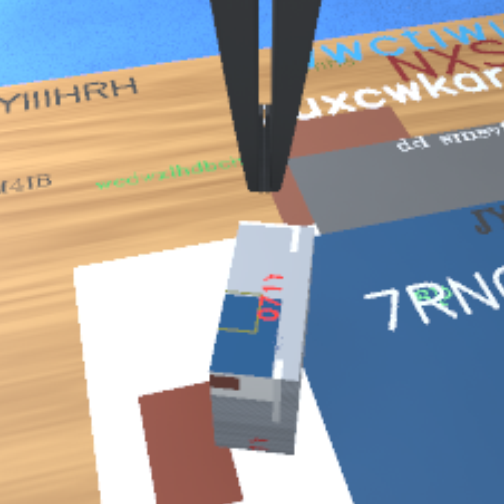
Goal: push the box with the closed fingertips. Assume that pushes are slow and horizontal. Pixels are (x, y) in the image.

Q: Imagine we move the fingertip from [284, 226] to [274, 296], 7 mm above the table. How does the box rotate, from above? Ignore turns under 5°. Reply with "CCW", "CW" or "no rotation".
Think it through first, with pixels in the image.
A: In the image, it goes mostly down.
The center of mass is at [266, 334]. Projected to the push's height, it's at [265, 358].
The push's line passes through the center of mass.
Pushing down, through the center of mass, slides it with almost no turn.
Answer: no rotation
